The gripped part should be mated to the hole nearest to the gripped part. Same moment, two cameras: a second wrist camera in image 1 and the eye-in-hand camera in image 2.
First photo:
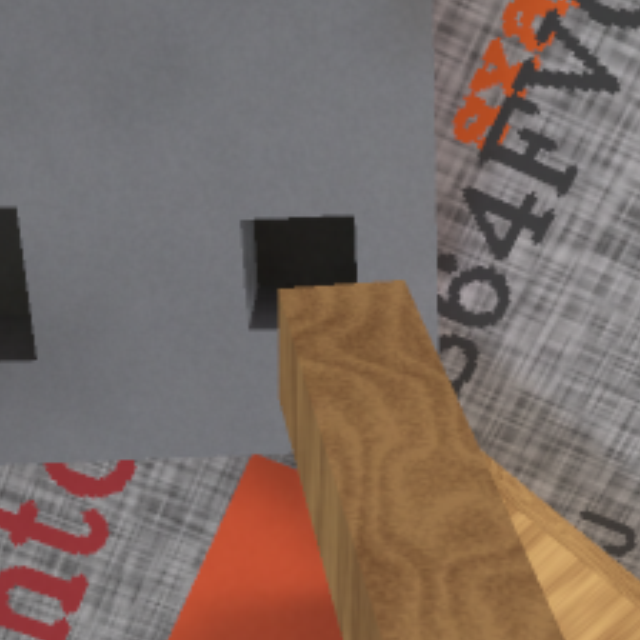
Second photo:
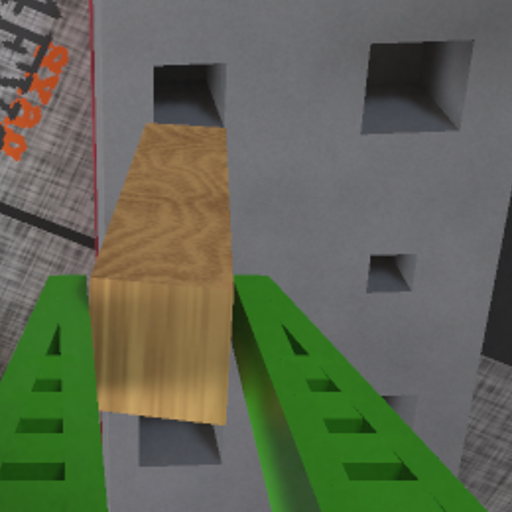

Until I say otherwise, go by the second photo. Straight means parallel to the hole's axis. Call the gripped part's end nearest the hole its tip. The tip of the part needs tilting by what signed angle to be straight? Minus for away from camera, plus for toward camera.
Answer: +18°
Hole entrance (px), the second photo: [189, 97]
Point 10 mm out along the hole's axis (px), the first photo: [298, 291]
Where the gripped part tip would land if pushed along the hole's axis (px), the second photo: [164, 94]
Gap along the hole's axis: 3.03 cm
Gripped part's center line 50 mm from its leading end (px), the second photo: [171, 251]
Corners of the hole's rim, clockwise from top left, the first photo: [240, 219], [354, 214], [358, 325], [248, 330]
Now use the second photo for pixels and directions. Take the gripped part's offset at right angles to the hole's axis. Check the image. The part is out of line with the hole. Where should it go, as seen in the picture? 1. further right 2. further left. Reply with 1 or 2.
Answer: 1
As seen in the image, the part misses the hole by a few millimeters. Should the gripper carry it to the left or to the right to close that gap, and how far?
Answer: To the right, 5.1 mm
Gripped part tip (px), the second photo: [183, 163]
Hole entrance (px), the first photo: [300, 273]
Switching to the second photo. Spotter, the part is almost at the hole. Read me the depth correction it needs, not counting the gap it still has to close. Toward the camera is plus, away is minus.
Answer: -2.4 mm
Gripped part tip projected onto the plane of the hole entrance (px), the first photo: [340, 277]
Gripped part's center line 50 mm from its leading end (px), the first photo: [439, 625]
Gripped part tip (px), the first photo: [340, 339]
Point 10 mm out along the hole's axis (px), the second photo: [196, 117]
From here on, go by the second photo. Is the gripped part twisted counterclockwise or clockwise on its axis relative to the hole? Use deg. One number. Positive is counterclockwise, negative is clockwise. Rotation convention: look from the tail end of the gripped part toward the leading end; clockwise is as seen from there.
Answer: -2
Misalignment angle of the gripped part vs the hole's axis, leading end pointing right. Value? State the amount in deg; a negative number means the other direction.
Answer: +5
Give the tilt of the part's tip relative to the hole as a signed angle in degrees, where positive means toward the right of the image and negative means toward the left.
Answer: +5°
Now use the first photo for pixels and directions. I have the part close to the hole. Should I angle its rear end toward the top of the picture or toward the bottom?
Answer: Top
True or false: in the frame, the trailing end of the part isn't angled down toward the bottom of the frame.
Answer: False
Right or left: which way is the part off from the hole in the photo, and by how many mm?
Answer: Right, 5.6 mm
